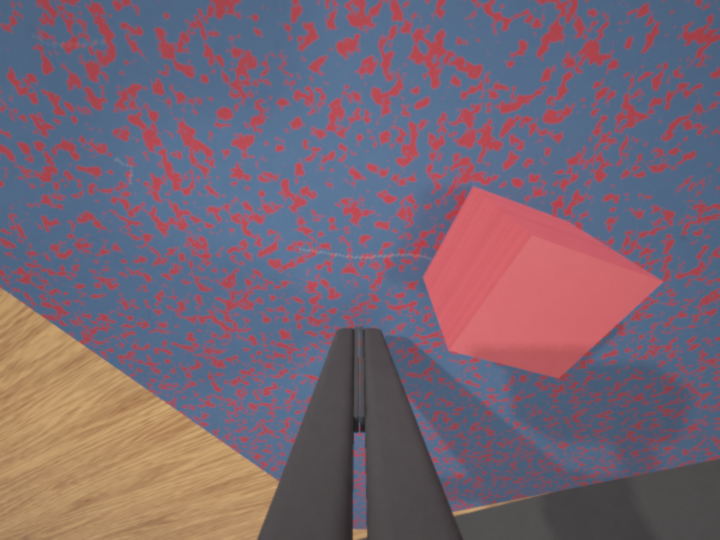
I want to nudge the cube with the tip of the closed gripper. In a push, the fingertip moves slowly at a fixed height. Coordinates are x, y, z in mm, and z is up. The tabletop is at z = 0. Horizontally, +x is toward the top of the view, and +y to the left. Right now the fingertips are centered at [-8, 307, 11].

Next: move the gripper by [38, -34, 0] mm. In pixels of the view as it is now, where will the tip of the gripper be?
[486, 228]

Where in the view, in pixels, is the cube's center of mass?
[514, 278]

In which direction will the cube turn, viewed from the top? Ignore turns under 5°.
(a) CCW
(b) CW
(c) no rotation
b
